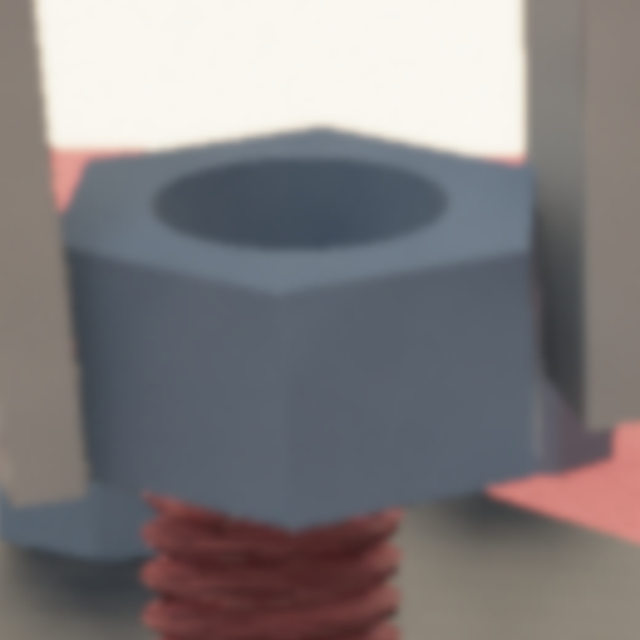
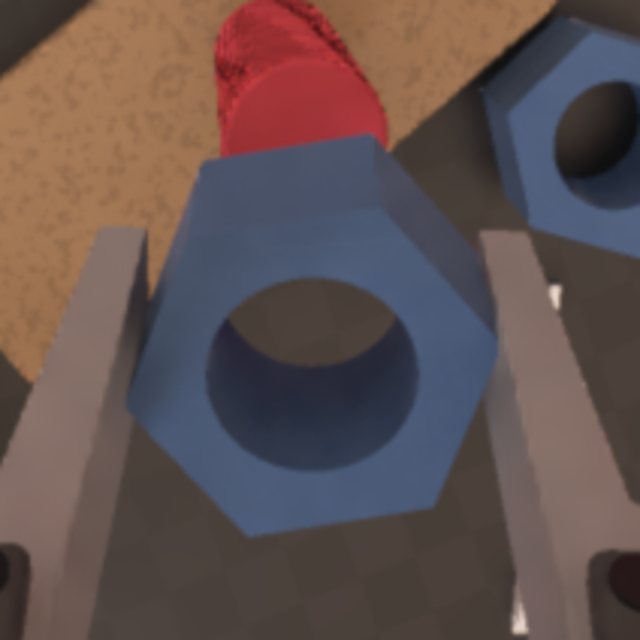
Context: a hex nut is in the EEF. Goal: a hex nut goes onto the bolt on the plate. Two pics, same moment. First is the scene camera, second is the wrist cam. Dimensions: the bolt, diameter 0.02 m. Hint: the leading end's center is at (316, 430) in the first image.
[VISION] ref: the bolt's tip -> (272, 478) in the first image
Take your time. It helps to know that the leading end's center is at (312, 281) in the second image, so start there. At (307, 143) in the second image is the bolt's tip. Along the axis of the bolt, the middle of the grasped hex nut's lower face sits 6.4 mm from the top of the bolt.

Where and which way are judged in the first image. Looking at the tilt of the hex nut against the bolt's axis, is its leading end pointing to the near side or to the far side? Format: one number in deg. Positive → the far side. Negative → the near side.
10
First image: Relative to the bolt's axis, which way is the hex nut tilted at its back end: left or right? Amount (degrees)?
left, 3°
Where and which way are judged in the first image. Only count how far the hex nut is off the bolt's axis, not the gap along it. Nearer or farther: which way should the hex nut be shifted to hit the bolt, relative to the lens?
Farther
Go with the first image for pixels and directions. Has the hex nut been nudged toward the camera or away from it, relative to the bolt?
Toward it
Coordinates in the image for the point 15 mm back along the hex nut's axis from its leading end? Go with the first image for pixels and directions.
(303, 229)
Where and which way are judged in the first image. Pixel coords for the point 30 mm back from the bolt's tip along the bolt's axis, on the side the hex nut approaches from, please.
(267, 74)
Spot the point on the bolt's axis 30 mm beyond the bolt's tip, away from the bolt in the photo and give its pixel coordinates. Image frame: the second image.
(338, 232)
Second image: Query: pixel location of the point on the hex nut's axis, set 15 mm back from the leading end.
(312, 363)
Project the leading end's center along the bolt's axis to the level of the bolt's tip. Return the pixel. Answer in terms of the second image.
(306, 259)
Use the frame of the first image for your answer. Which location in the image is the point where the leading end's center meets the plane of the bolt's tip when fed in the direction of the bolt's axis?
(317, 518)
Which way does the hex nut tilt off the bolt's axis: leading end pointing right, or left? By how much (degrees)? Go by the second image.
right, 8°
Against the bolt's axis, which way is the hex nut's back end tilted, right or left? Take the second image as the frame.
left
